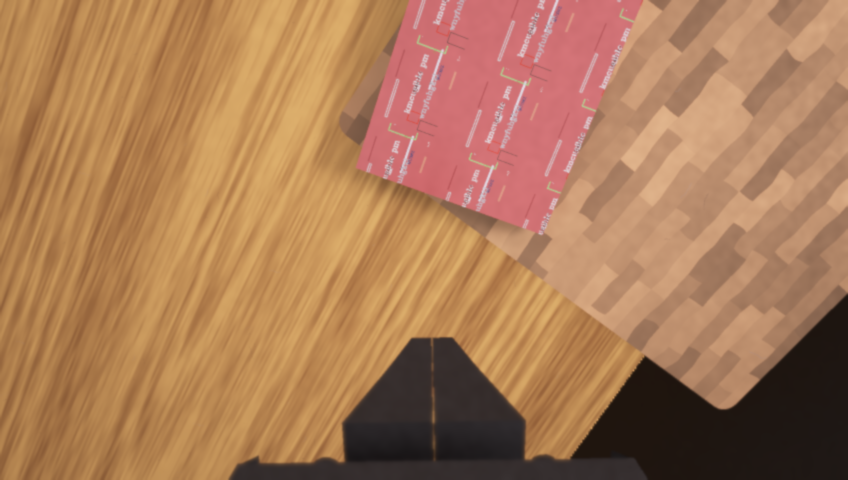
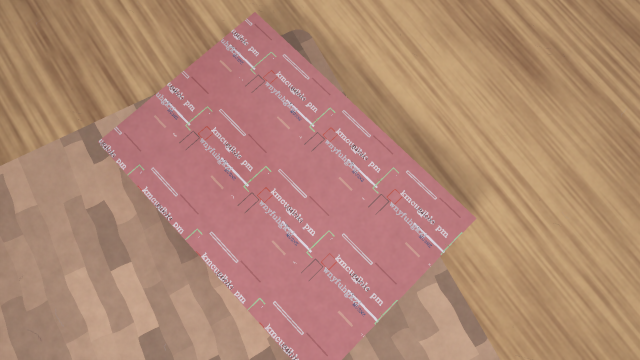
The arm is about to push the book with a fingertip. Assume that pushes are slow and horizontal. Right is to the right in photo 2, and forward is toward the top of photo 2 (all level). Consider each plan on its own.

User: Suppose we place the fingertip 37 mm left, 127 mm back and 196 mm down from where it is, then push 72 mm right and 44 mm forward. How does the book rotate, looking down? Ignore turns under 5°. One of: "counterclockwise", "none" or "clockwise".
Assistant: clockwise

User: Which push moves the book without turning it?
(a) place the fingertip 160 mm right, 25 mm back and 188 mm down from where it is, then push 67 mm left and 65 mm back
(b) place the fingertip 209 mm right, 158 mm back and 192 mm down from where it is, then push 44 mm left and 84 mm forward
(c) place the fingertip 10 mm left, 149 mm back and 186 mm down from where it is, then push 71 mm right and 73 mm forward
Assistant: (a)

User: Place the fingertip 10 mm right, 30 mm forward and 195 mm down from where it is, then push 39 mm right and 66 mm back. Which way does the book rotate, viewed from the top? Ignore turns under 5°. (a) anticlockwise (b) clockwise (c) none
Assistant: c

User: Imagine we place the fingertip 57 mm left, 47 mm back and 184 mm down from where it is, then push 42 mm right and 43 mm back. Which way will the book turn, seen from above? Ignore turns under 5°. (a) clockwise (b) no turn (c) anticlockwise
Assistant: c

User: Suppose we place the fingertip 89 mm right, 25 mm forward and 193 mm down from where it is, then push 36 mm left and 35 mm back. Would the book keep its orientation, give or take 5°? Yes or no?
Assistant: No

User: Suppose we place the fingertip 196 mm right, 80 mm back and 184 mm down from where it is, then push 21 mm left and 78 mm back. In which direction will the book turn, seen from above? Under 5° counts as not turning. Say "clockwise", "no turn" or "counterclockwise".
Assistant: clockwise

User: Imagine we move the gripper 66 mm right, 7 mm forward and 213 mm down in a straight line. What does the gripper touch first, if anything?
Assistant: The book

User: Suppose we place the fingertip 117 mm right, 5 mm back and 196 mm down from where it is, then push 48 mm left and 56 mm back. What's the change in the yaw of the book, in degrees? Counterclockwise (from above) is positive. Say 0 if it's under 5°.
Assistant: 22

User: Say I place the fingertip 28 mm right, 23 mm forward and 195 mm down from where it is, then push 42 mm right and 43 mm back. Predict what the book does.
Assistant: It slides, and turns clockwise by about 10° (seen from above).

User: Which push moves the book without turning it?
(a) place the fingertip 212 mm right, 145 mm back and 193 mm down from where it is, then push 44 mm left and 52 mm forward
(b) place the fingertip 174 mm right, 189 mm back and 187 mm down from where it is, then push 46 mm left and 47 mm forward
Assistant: (b)

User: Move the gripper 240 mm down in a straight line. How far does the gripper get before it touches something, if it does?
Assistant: About 201 mm

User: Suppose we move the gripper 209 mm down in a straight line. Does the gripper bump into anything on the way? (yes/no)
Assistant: yes
